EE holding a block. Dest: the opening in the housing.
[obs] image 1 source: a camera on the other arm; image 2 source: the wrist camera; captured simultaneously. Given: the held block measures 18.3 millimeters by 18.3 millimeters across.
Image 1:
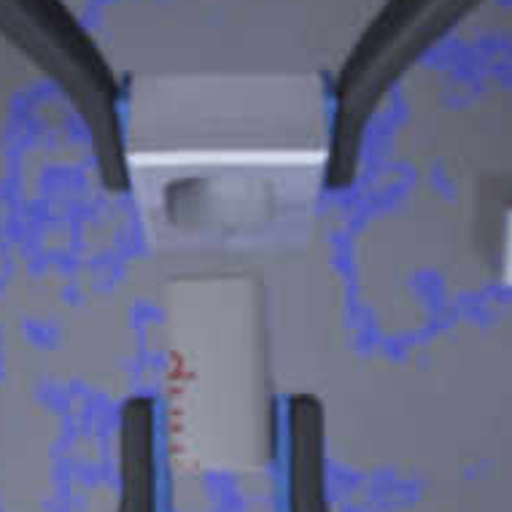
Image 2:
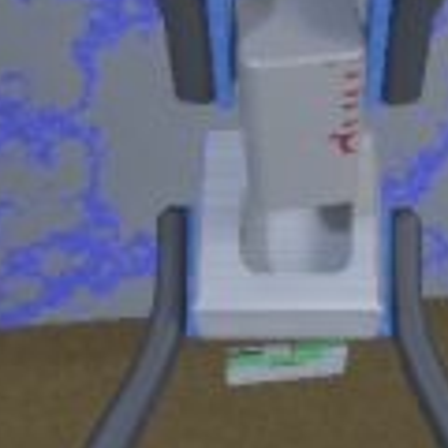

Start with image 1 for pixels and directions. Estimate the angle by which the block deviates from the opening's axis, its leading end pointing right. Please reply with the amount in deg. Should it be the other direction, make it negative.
-1
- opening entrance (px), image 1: [219, 205]
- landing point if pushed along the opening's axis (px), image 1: [218, 213]
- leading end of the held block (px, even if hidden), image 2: [298, 168]
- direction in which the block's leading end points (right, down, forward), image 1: [-0.02, -1.00, 0.06]
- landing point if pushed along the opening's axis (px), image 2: [297, 205]
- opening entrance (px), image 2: [296, 221]
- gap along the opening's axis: 14.9 mm
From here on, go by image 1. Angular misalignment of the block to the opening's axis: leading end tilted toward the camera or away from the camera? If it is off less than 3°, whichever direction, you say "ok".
toward
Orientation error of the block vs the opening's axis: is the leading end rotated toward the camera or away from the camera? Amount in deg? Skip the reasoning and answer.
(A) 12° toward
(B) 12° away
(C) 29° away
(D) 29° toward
A
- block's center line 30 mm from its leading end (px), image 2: [297, 38]
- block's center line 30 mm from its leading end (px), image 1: [222, 442]
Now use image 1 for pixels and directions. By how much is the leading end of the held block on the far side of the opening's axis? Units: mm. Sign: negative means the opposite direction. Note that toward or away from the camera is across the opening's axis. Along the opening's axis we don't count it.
+3.4
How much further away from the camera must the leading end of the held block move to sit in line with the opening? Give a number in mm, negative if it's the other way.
-3.4
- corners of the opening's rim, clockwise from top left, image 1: [159, 178], [277, 177], [271, 229], [170, 230]
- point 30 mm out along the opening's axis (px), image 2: [297, 142]
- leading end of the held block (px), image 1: [219, 283]
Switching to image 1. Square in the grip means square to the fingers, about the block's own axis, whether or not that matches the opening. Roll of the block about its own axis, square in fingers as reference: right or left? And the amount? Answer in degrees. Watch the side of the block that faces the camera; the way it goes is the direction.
left, 9°
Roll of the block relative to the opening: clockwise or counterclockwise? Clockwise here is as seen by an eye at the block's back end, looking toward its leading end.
counterclockwise
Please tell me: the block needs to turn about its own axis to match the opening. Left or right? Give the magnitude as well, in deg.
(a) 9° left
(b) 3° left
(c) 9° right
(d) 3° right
c
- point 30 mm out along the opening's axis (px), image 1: [220, 355]
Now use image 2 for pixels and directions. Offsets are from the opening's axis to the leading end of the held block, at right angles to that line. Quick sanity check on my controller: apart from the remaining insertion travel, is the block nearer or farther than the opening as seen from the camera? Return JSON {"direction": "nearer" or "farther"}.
{"direction": "farther"}
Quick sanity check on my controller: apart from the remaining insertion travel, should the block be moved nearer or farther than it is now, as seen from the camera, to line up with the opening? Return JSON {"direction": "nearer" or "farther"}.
{"direction": "nearer"}
